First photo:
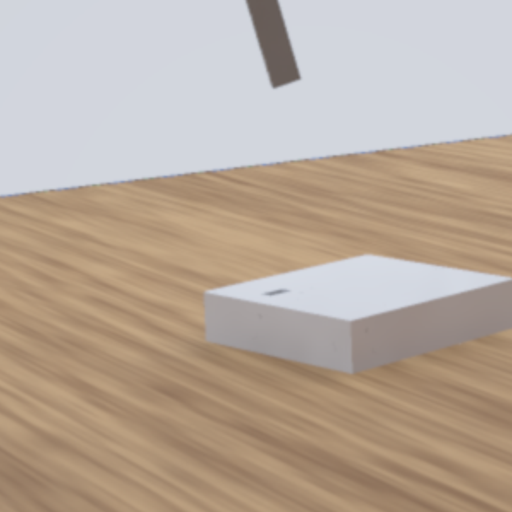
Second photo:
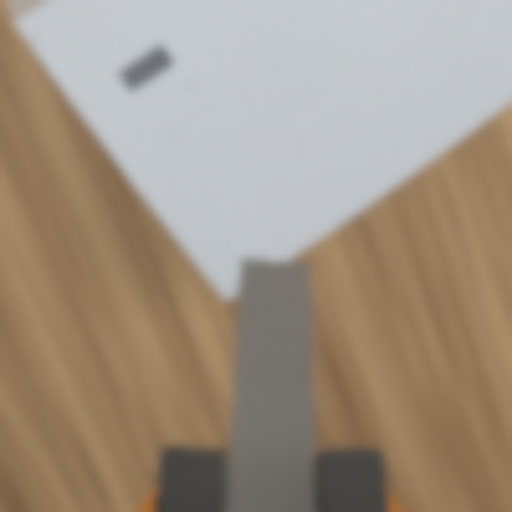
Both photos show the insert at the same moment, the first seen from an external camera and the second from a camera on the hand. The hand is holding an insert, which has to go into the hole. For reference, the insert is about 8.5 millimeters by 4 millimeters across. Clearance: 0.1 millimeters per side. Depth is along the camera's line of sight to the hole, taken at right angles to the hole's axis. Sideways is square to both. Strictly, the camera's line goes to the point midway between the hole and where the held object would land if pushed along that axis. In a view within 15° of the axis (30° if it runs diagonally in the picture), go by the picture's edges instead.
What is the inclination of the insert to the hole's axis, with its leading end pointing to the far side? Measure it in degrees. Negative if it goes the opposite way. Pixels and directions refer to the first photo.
10.1
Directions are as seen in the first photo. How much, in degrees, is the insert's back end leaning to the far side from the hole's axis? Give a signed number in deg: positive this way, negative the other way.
-10.1
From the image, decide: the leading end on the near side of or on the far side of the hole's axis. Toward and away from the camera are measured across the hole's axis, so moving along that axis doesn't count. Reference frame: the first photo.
Near side
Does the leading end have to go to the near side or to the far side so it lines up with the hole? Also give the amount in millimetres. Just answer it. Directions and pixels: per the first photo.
6 mm to the far side
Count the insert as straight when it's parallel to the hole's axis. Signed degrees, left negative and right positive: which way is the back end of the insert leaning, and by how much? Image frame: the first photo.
-13.8°
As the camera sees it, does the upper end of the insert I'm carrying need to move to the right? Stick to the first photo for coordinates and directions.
Yes
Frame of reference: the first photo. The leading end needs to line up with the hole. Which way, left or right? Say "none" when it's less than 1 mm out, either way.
Left
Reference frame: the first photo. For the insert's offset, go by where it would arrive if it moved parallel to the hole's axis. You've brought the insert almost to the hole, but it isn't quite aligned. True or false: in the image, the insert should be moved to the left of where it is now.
True
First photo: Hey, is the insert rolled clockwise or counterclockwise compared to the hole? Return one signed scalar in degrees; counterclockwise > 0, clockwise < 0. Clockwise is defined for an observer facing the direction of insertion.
-32.0
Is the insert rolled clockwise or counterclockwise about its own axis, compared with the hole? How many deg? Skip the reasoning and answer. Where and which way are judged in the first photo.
32.0° clockwise
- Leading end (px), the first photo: [286, 82]
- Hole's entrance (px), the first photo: [276, 292]
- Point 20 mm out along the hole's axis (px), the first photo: [273, 226]
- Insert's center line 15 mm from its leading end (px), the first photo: [271, 33]
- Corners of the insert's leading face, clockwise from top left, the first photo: [270, 85], [298, 76], [301, 79], [273, 88]
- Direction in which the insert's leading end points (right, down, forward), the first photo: [0.27, 0.89, 0.37]
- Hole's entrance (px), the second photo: [146, 68]
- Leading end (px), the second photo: [275, 273]
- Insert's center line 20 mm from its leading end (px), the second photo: [273, 367]
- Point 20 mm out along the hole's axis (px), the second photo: [171, 110]
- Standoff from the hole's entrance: 63 mm
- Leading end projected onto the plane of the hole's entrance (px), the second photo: [171, 107]
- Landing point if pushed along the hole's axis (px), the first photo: [294, 296]
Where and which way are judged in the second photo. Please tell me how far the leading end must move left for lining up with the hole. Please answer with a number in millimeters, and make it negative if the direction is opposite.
0
